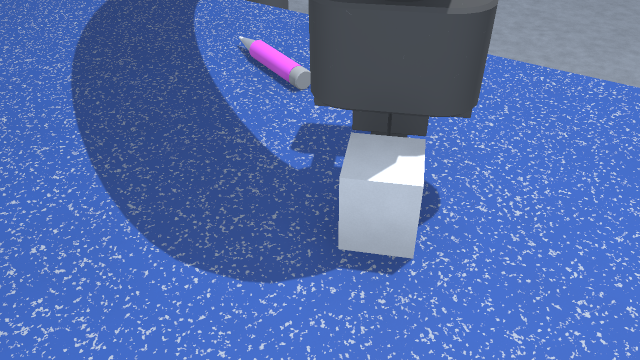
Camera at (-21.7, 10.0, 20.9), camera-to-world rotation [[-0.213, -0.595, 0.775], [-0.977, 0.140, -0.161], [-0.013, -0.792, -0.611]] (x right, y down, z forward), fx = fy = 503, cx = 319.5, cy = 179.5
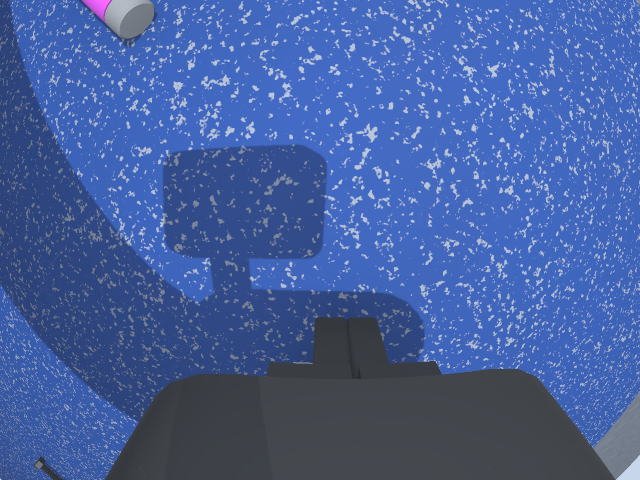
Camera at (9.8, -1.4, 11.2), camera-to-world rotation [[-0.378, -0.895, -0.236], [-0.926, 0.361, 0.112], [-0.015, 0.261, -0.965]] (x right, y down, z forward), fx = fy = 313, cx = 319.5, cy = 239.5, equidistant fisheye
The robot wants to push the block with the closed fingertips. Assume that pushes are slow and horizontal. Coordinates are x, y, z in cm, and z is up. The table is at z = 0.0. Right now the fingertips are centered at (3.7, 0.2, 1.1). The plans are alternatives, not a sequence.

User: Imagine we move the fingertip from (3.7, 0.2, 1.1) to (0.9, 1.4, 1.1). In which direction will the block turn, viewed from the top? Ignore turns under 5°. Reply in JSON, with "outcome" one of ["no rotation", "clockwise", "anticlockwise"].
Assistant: {"outcome": "no rotation"}

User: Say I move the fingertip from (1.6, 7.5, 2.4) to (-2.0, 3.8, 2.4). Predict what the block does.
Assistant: It slides, and turns counterclockwise by about 35° (seen from above).

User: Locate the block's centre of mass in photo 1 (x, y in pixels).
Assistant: (381, 194)

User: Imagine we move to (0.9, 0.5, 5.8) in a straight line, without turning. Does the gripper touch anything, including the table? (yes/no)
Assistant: yes

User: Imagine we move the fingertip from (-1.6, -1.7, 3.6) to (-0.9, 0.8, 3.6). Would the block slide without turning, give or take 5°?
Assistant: Yes.

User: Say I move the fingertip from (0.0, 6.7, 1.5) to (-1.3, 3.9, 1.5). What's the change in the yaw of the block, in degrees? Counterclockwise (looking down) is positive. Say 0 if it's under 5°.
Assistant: 12
